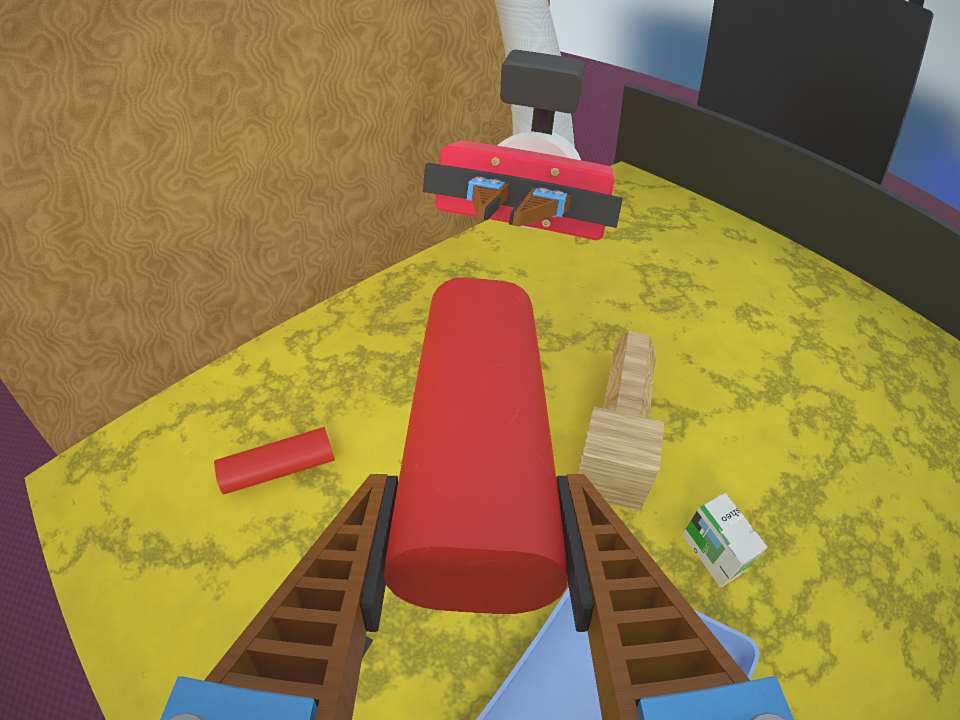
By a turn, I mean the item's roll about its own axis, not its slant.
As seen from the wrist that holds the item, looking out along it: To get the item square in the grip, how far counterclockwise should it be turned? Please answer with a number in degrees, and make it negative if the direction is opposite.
5
